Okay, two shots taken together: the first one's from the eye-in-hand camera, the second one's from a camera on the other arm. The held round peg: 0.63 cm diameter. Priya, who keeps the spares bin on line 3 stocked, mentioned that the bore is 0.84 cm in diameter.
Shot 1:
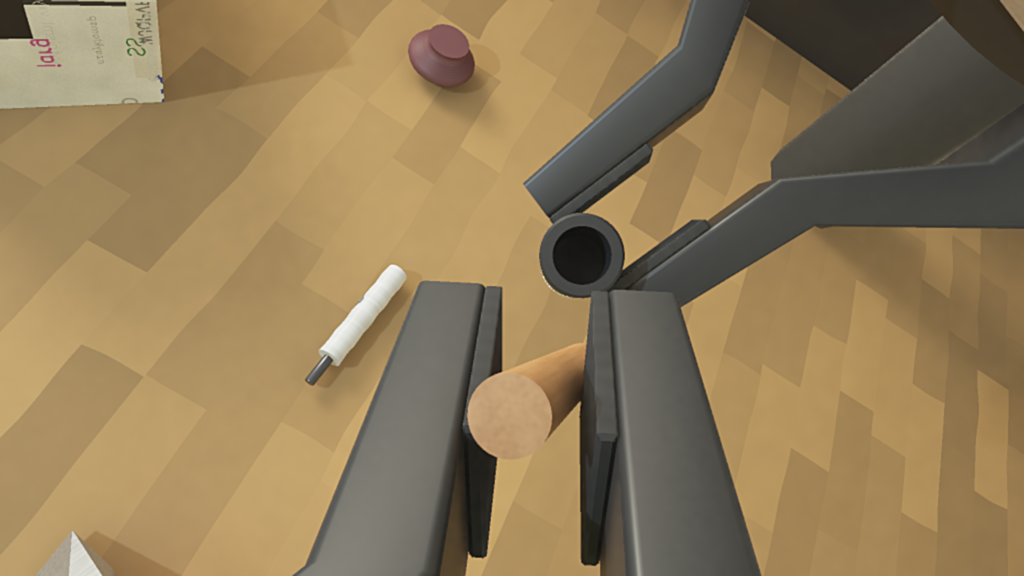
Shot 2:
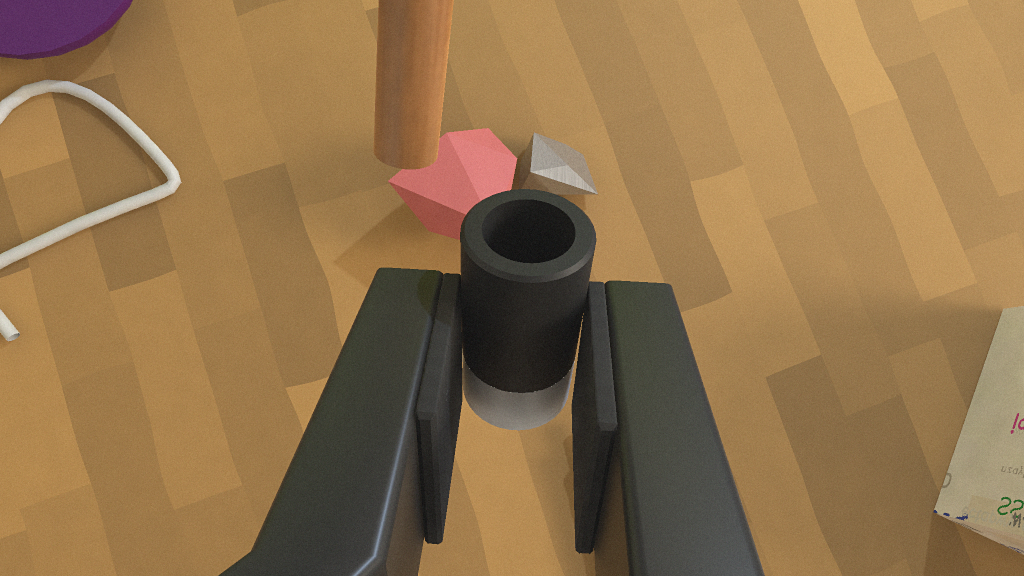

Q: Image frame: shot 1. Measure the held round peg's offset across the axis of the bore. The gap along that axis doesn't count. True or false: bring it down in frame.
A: False
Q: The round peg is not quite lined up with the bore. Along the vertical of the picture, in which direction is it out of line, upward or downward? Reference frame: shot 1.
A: Downward
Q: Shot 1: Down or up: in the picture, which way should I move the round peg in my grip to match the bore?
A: up
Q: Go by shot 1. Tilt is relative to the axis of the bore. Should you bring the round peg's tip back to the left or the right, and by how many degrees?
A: The left, 9°
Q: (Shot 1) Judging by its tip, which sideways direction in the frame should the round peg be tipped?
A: Left
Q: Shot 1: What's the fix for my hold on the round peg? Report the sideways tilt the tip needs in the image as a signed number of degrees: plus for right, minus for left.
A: -9°
